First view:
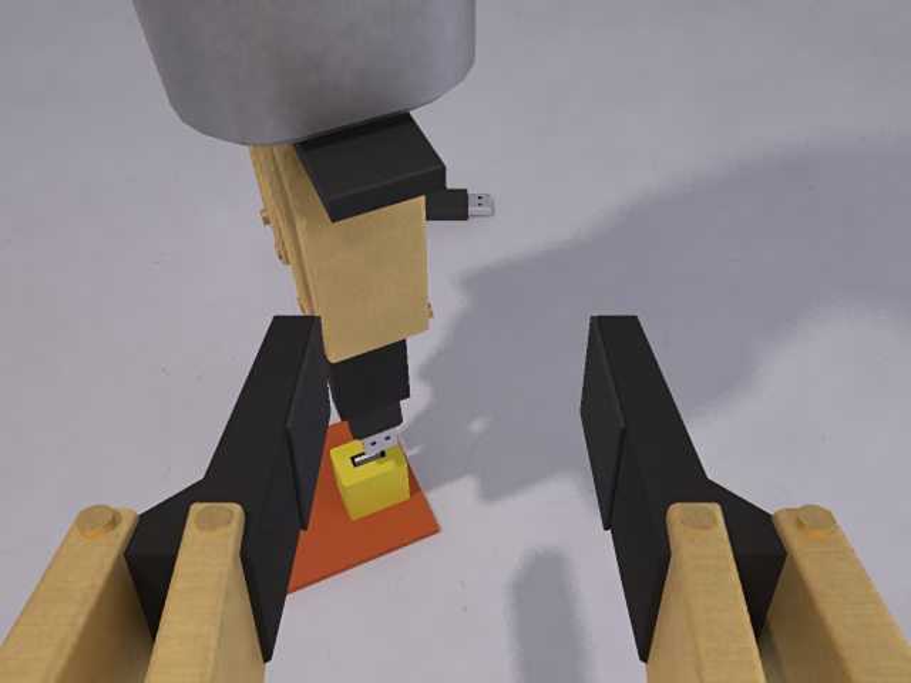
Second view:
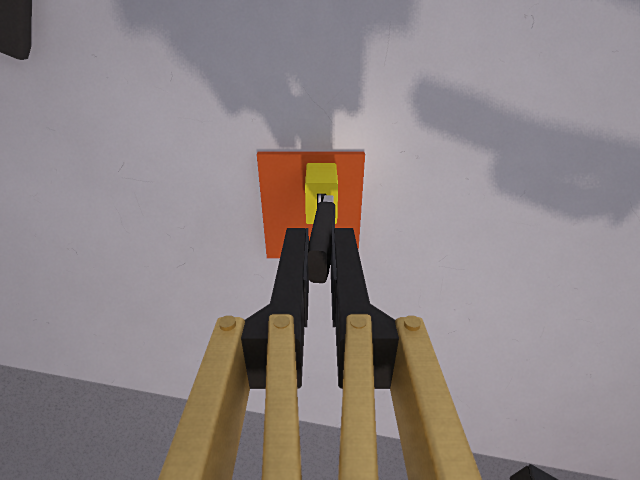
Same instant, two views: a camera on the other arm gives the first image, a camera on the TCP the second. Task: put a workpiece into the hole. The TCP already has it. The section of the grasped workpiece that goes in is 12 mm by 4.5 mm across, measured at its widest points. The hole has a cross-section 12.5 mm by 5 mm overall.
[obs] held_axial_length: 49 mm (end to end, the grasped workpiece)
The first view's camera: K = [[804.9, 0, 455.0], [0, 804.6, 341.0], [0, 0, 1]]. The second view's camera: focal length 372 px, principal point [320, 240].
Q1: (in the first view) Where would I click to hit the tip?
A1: [380, 446]
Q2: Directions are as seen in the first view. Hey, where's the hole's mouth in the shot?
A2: [368, 456]
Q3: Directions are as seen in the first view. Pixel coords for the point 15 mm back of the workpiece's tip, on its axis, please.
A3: [375, 419]
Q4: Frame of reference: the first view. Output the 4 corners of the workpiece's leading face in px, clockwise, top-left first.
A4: [362, 447], [393, 435], [398, 444], [366, 456]
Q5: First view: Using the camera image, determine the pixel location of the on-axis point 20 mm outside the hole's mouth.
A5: [363, 426]
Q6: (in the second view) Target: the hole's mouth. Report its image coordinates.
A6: [321, 204]
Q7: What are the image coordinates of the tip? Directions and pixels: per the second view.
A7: [328, 205]
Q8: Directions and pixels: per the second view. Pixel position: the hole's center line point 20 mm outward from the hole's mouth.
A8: [321, 223]
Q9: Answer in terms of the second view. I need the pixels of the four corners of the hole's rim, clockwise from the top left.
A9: [316, 193], [326, 193], [326, 214], [316, 214]
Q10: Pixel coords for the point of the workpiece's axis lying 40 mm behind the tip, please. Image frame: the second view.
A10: [320, 253]
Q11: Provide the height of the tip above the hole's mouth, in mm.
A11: 10 mm
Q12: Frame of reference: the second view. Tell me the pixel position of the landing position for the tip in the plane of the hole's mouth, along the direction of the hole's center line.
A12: [328, 196]
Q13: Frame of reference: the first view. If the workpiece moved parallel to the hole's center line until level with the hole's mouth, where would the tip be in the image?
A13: [382, 460]
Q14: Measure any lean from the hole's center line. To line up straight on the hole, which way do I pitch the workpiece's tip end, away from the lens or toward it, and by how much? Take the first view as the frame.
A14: Away from the lens, 6°
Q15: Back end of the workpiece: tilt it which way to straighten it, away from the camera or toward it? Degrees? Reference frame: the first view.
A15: Toward the camera, 6°
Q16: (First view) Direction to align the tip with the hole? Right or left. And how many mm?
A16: Left, 5 mm
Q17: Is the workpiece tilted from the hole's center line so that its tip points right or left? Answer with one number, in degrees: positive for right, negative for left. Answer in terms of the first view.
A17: 2
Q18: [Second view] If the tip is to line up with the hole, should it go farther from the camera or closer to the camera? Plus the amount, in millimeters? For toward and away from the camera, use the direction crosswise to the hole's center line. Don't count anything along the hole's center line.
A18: Farther, 4 mm
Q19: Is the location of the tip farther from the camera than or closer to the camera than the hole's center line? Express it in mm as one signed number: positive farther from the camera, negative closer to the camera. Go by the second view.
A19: -4
